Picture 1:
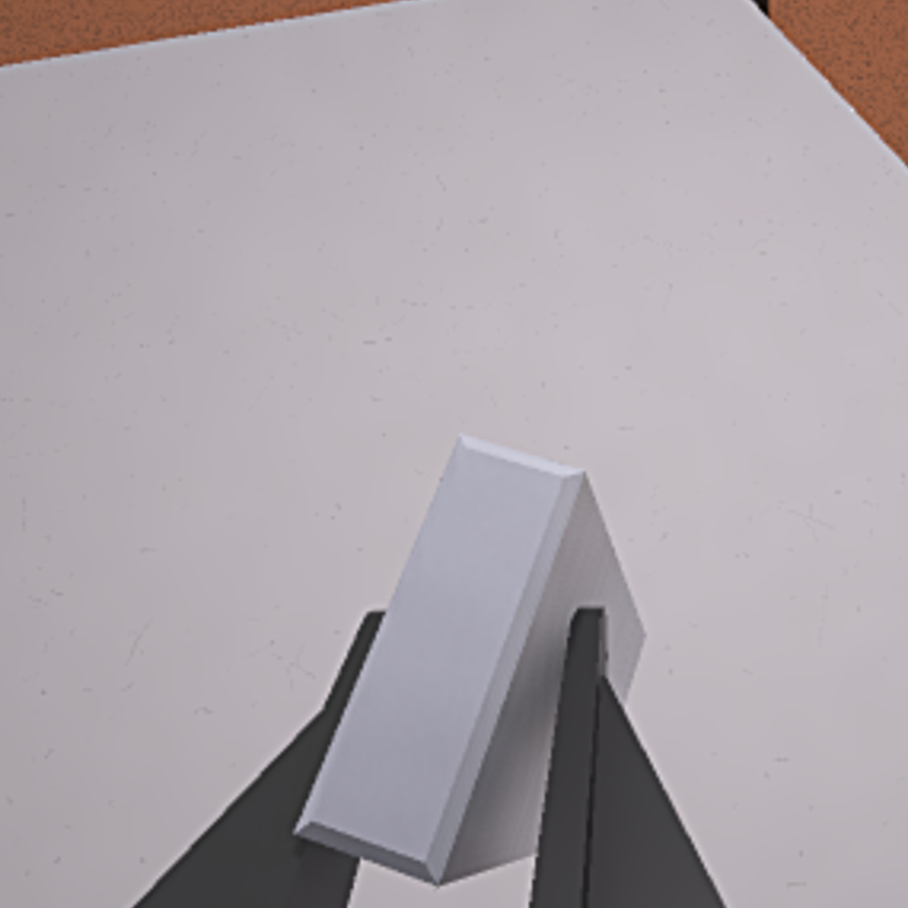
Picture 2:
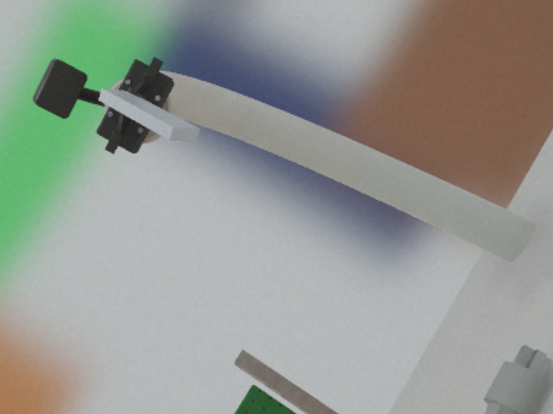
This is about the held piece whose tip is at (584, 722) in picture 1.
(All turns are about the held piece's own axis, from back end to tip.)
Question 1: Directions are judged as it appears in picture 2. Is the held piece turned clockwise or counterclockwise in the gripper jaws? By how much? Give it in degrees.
Counterclockwise, 18°
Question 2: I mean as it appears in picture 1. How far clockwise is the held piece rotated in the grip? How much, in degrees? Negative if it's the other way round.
+18
